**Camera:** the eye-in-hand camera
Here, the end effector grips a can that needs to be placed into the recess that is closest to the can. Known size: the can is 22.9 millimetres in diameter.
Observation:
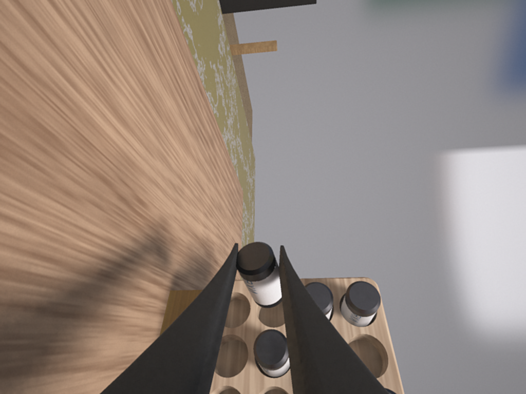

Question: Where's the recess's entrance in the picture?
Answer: (273,308)

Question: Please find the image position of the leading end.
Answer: (269,292)

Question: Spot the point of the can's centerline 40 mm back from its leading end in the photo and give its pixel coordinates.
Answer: (254,258)

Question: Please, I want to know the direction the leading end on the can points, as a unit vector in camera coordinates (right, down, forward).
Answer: [0.24, 0.72, 0.65]

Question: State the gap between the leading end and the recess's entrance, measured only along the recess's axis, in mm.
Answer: 37.3 mm

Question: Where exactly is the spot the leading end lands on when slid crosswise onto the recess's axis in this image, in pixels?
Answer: (269,290)

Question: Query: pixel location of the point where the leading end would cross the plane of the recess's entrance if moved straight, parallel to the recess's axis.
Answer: (274,310)

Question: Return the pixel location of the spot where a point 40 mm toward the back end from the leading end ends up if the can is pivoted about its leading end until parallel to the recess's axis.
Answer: (263,266)

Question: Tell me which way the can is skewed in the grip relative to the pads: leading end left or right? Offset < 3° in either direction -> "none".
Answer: right

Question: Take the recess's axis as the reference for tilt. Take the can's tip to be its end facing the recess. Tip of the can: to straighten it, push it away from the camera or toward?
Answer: Away

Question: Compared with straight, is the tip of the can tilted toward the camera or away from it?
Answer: The tip is tilted 10° toward the camera.

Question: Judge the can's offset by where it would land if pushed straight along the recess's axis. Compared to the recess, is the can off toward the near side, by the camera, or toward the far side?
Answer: Toward the near side, 1.4 mm.

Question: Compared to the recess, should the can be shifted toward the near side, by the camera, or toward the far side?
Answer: Toward the far side, 1.4 mm.

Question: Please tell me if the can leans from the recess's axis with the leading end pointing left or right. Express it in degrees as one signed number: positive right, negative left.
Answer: 6

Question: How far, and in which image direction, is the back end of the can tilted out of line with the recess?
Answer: 6° to the left
